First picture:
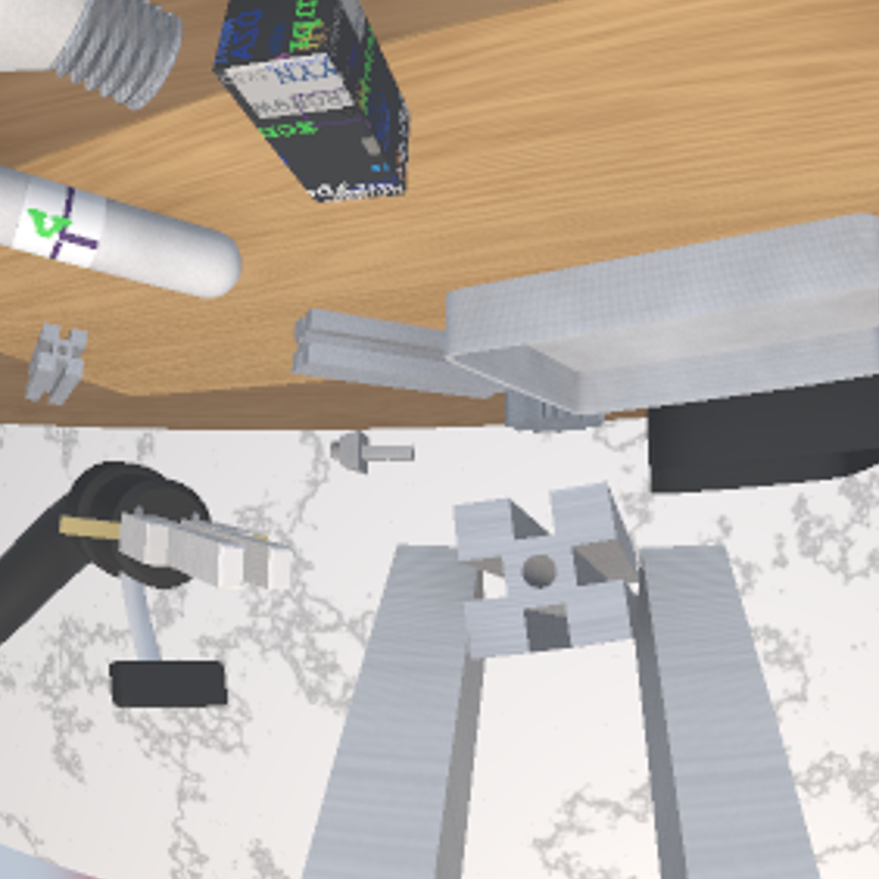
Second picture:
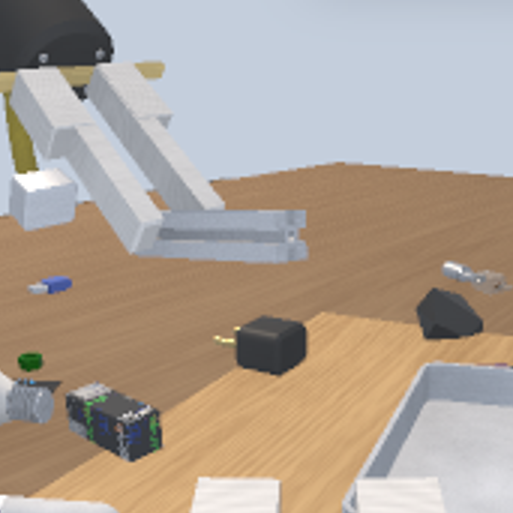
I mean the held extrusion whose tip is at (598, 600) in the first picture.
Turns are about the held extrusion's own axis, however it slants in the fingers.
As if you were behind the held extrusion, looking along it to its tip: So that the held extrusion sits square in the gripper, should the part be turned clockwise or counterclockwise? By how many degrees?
clockwise, 8.1°
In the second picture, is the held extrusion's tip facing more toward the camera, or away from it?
toward
